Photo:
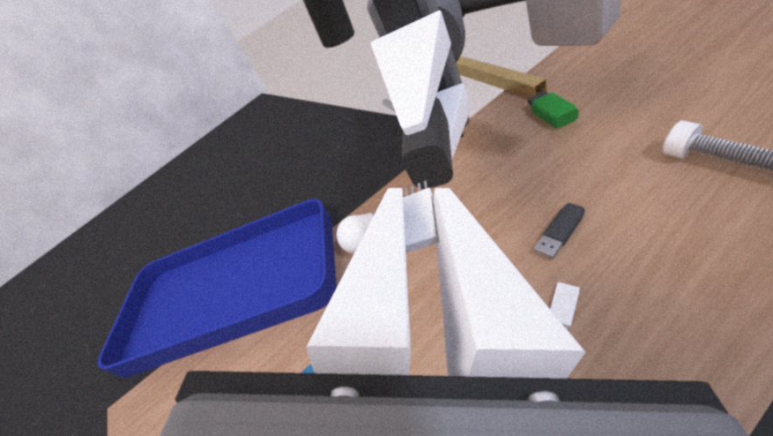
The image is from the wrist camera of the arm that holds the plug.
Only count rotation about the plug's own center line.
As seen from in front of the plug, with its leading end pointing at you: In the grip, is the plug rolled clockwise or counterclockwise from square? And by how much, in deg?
25° clockwise

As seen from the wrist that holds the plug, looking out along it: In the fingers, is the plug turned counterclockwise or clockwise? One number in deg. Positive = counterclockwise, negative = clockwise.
25

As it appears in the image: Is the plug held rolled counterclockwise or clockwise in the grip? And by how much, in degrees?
25° counterclockwise

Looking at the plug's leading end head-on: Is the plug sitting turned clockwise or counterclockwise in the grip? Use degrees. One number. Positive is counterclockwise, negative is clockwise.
-25
